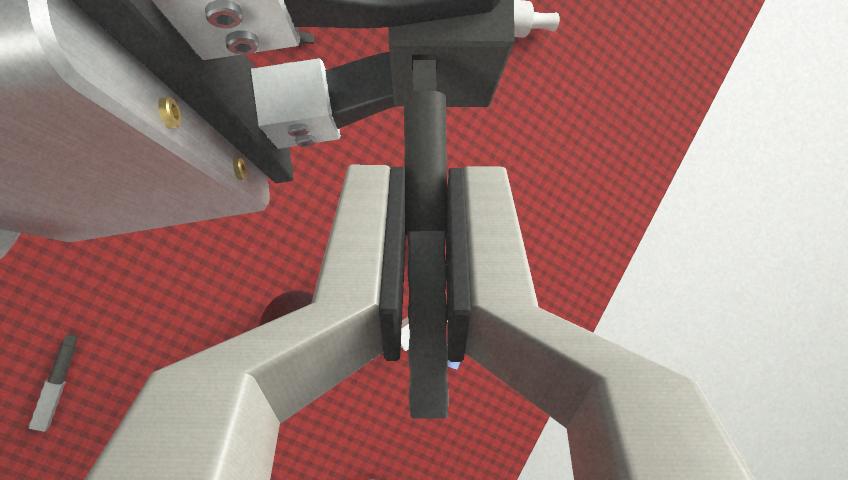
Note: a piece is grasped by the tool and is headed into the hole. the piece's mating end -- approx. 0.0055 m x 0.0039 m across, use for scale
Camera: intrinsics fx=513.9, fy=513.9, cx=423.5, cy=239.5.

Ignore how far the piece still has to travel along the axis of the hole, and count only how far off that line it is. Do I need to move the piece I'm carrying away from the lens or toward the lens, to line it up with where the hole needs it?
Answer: I need to move it away from the lens.
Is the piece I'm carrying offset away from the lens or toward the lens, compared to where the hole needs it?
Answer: It's offset toward the lens.
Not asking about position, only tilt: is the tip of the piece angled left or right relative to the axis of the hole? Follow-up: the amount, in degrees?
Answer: left, 1°
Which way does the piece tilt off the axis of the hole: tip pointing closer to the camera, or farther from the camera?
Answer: closer
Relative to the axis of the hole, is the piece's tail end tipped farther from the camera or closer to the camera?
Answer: farther
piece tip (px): [424, 66]
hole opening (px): [424, 62]
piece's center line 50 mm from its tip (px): [428, 355]
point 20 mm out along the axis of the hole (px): [424, 167]
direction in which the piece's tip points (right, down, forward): [-0.01, -1.00, 0.09]
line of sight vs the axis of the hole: 63°
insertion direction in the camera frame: [0.00, -0.99, 0.13]
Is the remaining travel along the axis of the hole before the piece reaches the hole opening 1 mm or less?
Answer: no
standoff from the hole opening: 0.0031 m
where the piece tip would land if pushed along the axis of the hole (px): [424, 50]
